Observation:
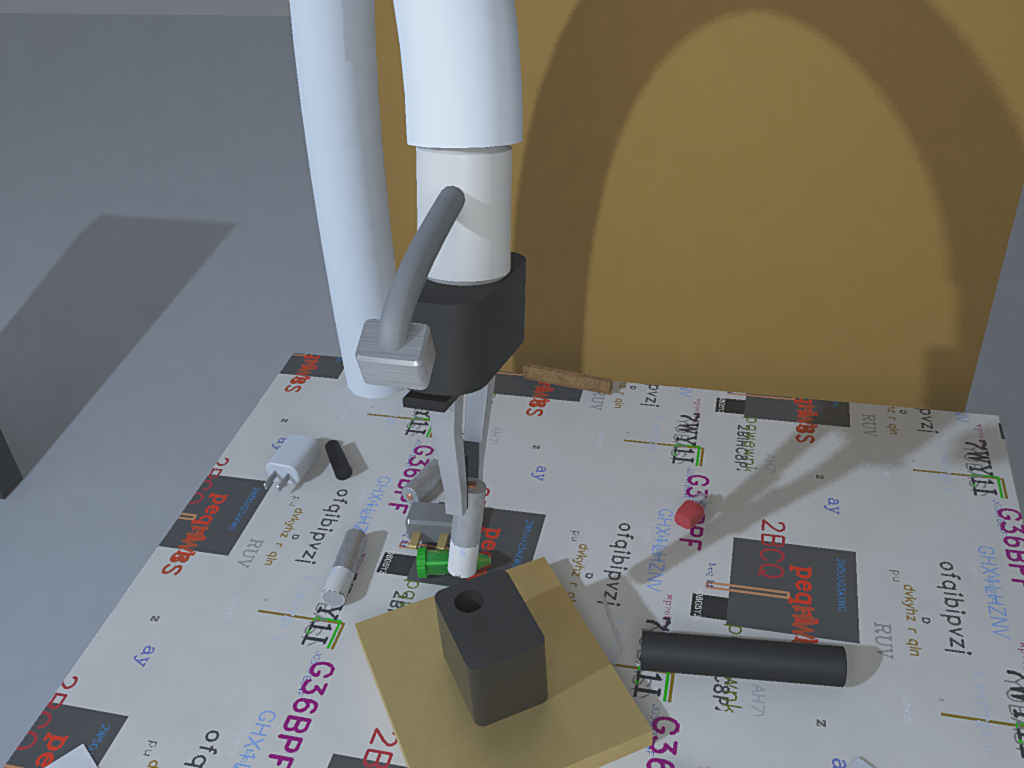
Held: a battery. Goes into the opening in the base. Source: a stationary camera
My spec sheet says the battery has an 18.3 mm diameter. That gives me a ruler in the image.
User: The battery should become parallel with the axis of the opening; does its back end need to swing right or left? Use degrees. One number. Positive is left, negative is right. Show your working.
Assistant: Leading end at (461, 569)
50 mm back along its center line: (469, 505)
If it were straight, that would be at (454, 511)
The difference has a component of 15.5 px right
At about 1.64 px/mm, that's 15.5 / 1.64 = 9.5 mm
Its back end leans asin(9.5 / 50) = 11° that way, so its leading end points left
Answer: 11
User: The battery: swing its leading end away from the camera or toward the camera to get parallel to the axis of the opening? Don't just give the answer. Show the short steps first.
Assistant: If it were straight, the battery would be seen about 44° from end-on
It's seen about 51° from end-on
Its back end leans 51 - 44 = 7° away from the camera, so its leading end points toward the camera
Answer: away
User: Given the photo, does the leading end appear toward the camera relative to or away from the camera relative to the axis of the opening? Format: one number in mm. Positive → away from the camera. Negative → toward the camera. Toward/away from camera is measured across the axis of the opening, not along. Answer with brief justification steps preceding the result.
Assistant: Leading end at (461, 569), opening at (469, 601)
Gap along the axis ≈ 29.7 mm
Pushed straight in, it lands at (466, 600)
Its miss has a component of 0.9 px away from the camera
Scale that way ≈ 1.16 px/mm
Offset = 0.9 / 1.16 = 0.8 mm
Answer: 0.8
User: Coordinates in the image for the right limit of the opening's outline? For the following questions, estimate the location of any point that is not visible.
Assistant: (483, 599)
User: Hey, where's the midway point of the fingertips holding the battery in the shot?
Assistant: (464, 499)
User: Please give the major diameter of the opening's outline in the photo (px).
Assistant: 30
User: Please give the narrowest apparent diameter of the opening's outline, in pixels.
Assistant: 23
